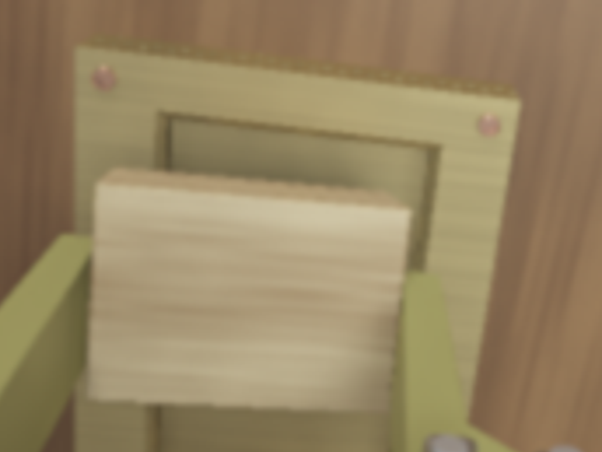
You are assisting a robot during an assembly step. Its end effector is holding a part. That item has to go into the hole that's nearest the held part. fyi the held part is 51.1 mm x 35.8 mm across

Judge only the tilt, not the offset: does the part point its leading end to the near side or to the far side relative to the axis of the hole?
far side
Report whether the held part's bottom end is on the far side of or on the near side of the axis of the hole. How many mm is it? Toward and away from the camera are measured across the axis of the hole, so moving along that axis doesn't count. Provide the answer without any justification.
far side, 6.3 mm
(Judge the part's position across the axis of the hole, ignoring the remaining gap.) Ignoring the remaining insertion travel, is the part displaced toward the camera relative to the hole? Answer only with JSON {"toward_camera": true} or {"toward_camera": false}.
{"toward_camera": false}
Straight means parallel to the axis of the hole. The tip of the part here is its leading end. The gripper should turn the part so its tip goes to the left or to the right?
So the tip goes to the right.
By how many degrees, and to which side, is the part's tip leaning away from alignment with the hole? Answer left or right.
5 degrees, left
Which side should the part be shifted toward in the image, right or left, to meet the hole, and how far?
Right, 6.2 mm
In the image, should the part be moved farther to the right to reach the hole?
Yes
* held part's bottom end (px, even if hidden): [246, 271]
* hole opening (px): [292, 225]
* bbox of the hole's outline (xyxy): [159, 121, 431, 321]
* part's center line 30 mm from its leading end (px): [249, 304]
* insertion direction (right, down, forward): [-0.04, -0.38, 0.92]
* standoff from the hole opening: 14.8 mm
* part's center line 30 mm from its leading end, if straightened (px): [224, 339]
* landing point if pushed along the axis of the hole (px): [255, 244]
